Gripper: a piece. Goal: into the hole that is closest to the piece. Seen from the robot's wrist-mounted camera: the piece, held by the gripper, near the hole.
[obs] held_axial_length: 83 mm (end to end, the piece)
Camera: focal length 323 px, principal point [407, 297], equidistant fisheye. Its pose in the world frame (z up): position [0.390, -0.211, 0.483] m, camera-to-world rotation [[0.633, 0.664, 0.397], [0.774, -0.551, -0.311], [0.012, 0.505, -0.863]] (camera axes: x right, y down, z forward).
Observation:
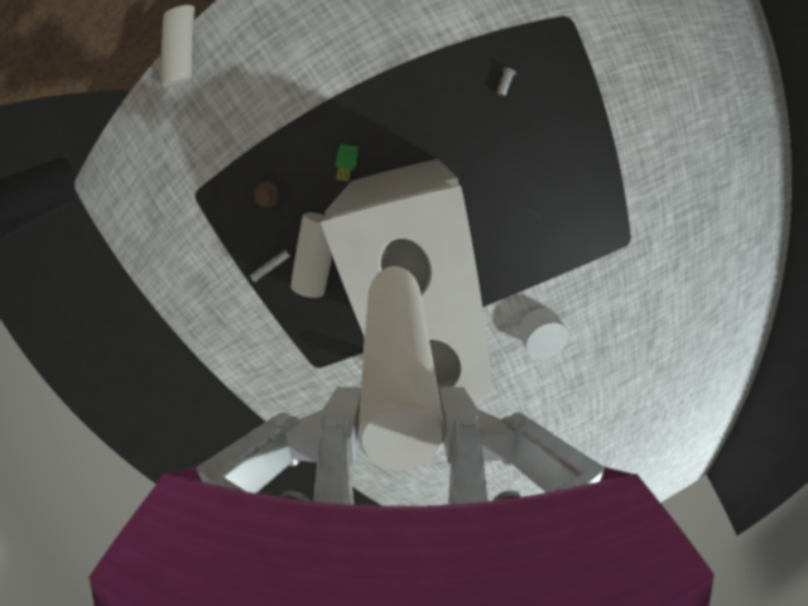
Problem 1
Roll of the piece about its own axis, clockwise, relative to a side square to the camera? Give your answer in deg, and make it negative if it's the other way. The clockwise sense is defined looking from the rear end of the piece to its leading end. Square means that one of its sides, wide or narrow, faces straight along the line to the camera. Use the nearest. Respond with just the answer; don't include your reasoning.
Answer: 2

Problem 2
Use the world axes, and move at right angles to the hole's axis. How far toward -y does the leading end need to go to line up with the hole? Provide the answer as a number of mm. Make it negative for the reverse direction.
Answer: -3.3

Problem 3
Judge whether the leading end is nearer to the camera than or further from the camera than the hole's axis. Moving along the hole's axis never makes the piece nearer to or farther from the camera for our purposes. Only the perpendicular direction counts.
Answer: Nearer

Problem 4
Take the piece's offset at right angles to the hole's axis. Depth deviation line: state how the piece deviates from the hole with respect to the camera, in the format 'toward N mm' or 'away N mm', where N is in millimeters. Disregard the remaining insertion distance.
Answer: toward 1.9 mm

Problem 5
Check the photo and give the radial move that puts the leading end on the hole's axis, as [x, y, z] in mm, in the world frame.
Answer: [5.4, 3.3, 0.0]

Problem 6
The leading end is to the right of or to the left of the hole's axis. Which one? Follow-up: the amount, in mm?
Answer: 6.0 mm left

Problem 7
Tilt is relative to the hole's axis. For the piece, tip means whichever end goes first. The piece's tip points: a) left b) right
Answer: a

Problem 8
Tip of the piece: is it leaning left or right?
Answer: Left.

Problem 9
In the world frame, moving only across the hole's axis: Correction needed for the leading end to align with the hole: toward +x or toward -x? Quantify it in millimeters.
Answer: 5.4 mm +x

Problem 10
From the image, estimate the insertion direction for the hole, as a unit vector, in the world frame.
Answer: [0.00, 0.00, -1.00]

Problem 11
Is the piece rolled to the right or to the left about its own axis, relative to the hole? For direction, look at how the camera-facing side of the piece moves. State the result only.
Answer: Right

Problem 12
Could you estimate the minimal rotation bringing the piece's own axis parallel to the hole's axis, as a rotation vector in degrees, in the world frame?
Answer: [2, -2, 0]

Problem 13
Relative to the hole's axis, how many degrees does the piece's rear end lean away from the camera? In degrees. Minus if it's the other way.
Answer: 1

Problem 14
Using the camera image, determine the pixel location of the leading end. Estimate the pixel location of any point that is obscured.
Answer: [394, 298]

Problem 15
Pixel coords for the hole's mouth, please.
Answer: [405, 270]

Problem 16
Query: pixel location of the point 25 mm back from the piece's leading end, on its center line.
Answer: [395, 328]

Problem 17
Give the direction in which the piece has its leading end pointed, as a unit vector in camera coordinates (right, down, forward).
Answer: [-0.06, -0.51, 0.86]

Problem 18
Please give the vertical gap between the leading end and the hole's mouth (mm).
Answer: 37.5

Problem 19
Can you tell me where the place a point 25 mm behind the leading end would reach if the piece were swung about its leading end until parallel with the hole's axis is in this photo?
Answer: [392, 328]

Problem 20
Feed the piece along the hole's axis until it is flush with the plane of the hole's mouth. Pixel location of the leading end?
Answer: [395, 267]
